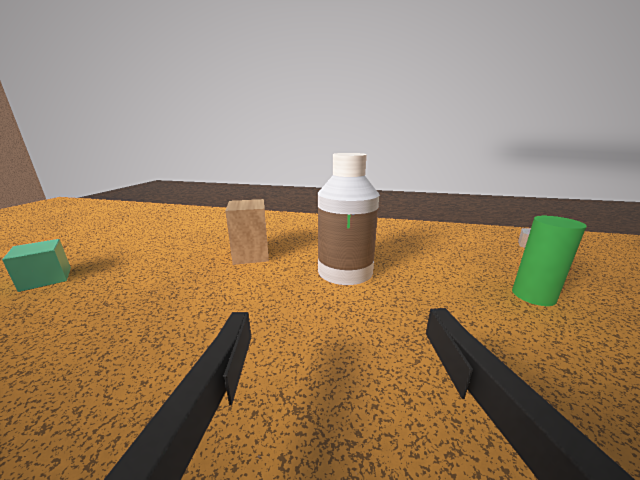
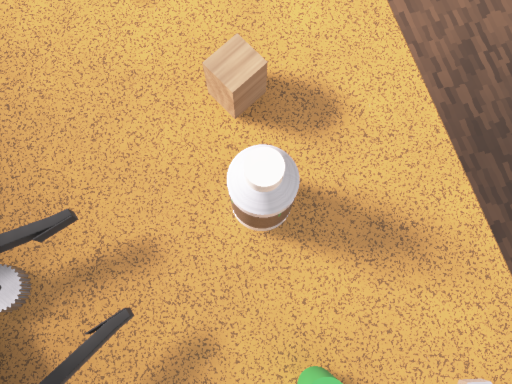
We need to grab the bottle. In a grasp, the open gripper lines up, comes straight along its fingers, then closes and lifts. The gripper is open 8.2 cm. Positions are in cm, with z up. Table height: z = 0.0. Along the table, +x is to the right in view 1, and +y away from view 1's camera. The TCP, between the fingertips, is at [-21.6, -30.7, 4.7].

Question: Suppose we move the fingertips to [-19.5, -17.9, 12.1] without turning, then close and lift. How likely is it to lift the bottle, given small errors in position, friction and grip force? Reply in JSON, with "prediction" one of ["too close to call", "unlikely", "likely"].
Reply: {"prediction": "unlikely"}

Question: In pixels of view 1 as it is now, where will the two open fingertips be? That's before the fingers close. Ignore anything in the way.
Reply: [305, 141] and [408, 141]

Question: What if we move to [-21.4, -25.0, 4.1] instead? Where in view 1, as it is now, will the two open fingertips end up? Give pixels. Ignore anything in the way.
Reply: [274, 275] and [397, 273]
